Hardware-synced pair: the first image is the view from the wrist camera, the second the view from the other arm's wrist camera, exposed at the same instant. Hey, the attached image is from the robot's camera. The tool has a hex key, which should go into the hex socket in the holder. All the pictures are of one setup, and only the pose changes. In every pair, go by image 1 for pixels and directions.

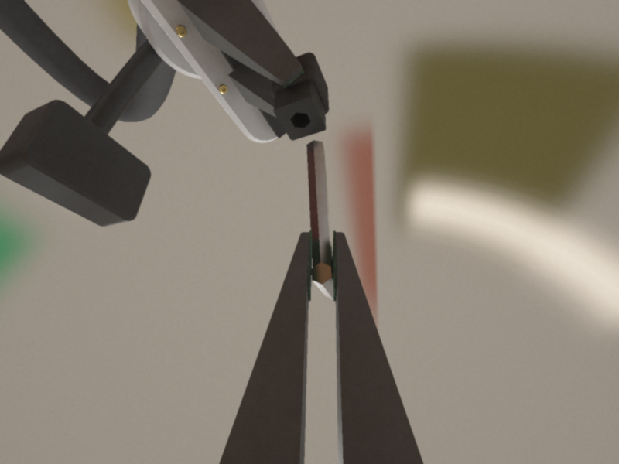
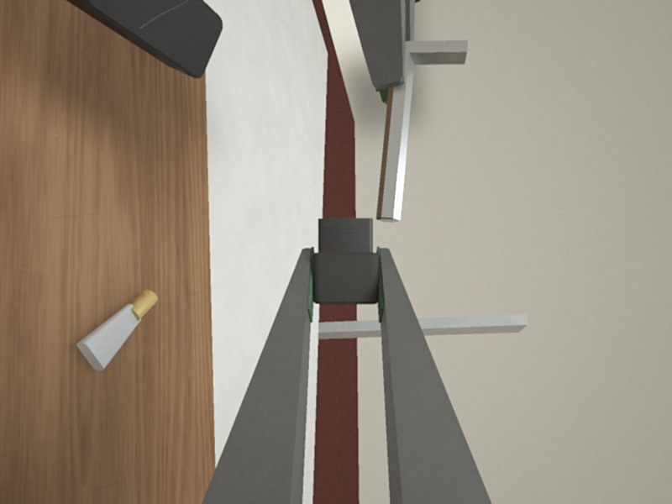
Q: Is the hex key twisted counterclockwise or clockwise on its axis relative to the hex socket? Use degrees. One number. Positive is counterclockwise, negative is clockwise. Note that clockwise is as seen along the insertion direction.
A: -9
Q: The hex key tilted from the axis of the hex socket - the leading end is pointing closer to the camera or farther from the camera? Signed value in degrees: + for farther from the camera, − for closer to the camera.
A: -6
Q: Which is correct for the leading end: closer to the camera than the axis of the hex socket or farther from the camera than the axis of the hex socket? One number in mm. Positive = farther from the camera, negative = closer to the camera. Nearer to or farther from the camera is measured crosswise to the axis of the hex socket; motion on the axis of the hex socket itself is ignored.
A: 11.6
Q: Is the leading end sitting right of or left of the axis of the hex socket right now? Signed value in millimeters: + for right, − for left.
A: 5.5
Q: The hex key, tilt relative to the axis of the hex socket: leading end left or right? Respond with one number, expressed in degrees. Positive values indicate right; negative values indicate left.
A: -2

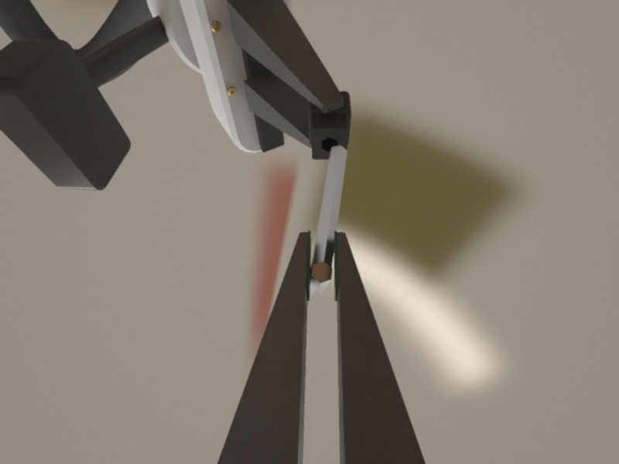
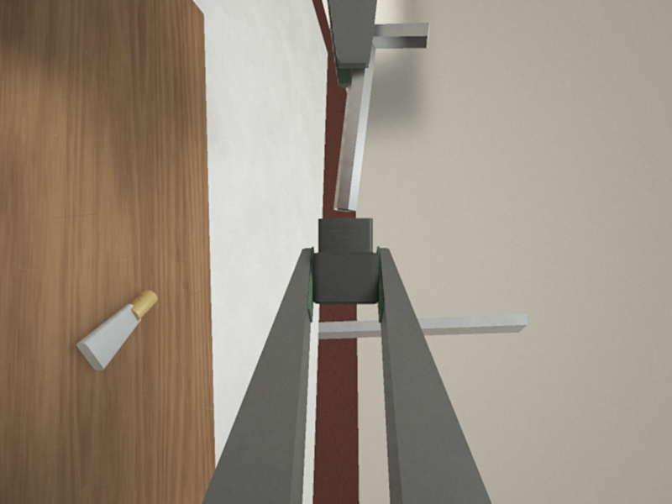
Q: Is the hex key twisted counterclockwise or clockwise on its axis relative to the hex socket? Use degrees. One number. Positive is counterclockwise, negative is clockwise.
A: -12
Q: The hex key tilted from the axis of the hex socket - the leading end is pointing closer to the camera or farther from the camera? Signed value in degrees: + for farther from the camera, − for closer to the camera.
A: -7
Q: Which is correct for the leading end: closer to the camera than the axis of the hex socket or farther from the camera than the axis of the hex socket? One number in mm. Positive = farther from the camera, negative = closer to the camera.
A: -0.1
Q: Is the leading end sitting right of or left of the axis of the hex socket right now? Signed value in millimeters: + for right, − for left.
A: 3.5
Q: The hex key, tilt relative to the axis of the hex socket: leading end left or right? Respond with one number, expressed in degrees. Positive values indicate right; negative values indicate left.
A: 8

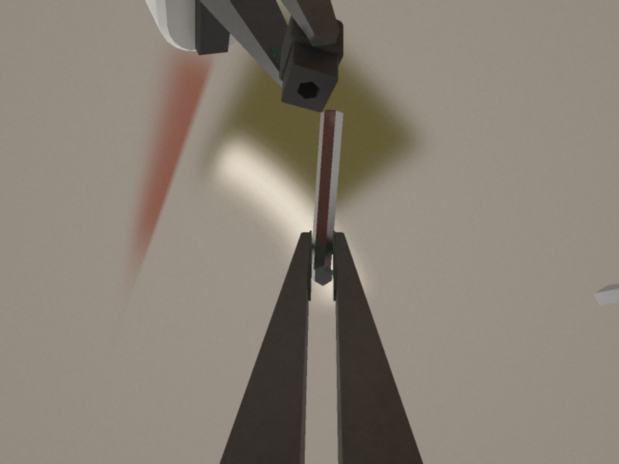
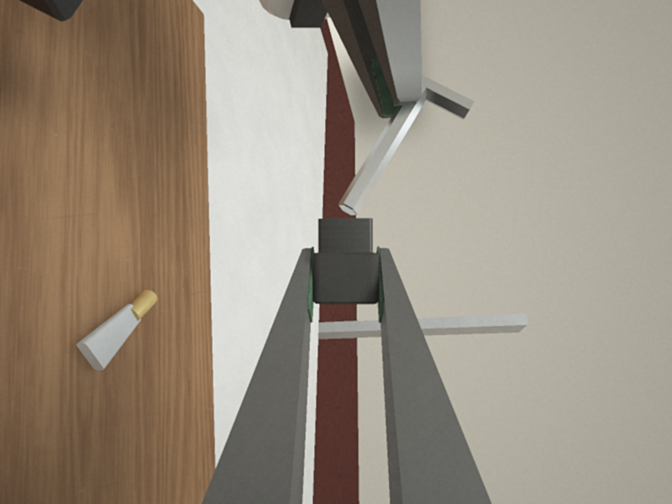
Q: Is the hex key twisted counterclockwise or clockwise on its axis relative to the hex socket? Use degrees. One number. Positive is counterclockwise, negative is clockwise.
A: 0
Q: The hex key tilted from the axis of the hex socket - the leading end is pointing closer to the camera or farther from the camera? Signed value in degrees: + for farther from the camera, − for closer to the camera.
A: -31
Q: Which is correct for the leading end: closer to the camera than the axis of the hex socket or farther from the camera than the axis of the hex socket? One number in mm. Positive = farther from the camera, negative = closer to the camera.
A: 3.3
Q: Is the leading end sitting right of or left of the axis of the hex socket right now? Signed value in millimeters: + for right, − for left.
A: 7.7
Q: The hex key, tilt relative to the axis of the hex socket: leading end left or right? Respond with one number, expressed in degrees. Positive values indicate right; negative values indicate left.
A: 2

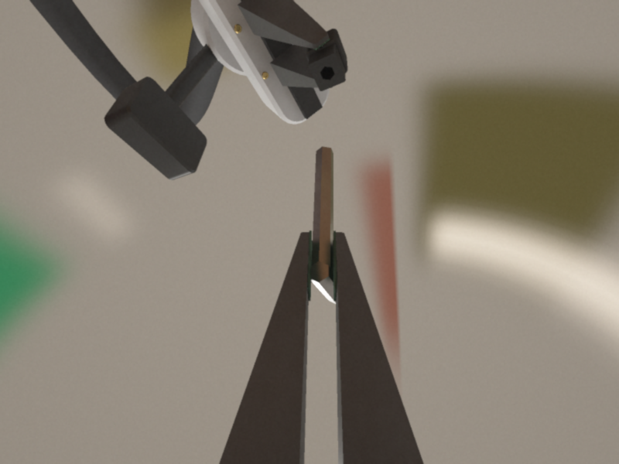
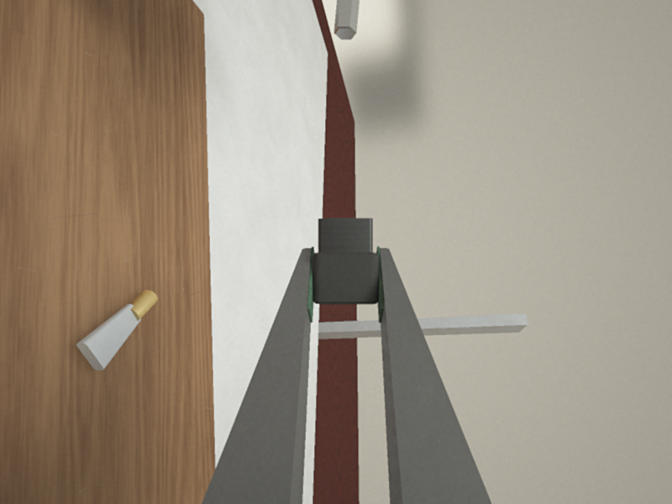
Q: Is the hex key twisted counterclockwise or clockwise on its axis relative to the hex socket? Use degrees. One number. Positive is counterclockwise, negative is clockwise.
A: -6
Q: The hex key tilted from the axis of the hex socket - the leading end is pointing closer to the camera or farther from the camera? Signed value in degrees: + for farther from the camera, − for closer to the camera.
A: -6
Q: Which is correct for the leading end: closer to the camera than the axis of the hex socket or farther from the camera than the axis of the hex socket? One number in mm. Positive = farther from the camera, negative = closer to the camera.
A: 0.6
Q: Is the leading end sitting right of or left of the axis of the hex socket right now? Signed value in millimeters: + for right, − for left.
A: -1.3
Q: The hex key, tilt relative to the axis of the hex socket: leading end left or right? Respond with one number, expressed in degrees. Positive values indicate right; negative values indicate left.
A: 1

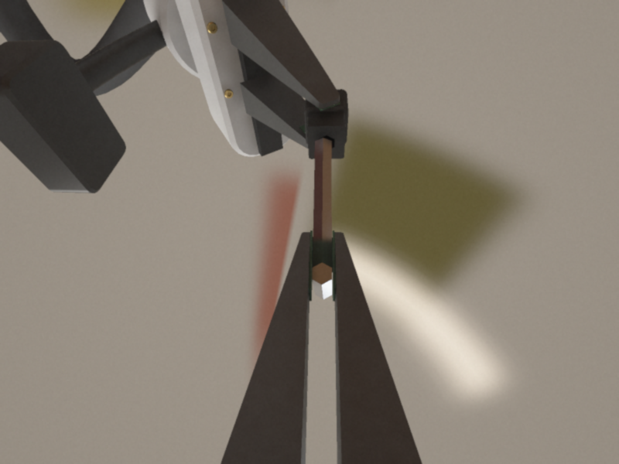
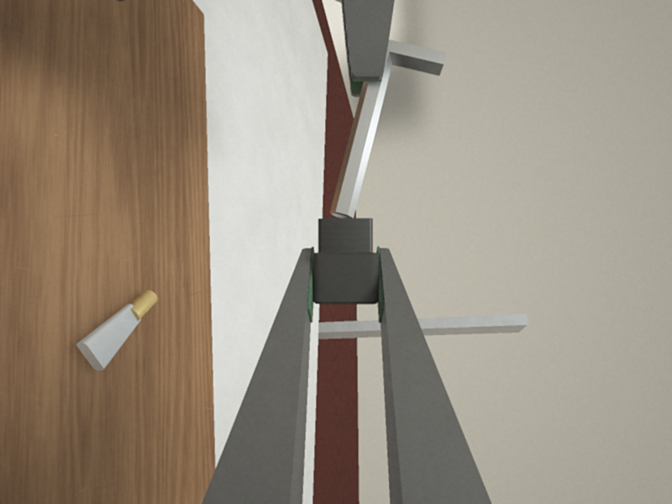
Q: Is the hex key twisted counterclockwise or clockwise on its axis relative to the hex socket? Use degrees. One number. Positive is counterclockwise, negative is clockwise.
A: 1
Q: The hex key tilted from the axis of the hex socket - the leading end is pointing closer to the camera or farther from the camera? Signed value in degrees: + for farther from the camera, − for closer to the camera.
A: -14
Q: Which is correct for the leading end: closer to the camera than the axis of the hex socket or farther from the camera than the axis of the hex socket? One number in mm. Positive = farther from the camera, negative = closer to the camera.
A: -1.2
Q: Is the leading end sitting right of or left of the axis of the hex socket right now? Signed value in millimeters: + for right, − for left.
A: -1.2
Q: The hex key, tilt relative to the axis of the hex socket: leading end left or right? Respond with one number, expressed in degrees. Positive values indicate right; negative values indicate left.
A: 0

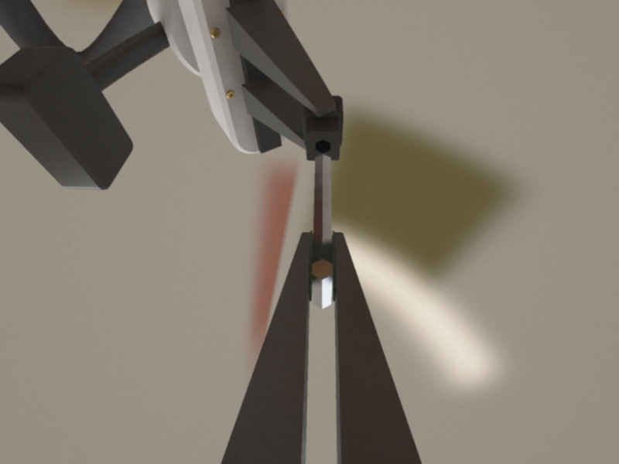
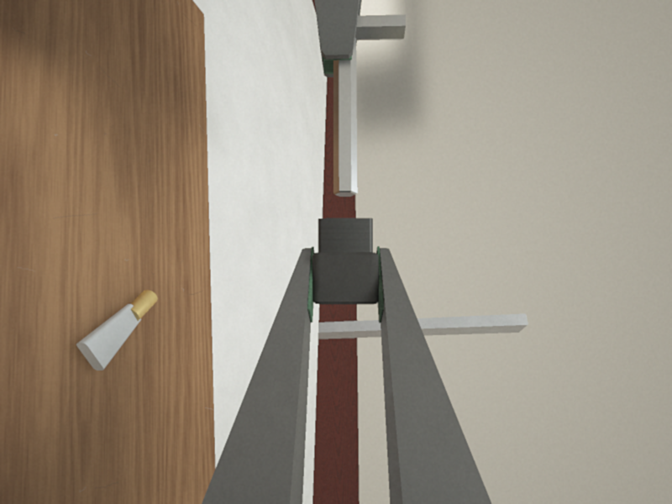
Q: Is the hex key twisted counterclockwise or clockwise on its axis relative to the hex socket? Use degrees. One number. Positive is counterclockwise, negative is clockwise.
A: 0
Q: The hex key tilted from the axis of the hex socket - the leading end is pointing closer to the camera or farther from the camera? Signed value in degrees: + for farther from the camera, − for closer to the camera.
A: 0
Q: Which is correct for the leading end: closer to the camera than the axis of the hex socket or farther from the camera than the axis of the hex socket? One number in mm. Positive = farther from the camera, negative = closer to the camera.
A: 0.0
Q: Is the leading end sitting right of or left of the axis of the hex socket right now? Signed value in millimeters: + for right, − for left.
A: 0.0
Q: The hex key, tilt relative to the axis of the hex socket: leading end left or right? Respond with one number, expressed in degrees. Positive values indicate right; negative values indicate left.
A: 0
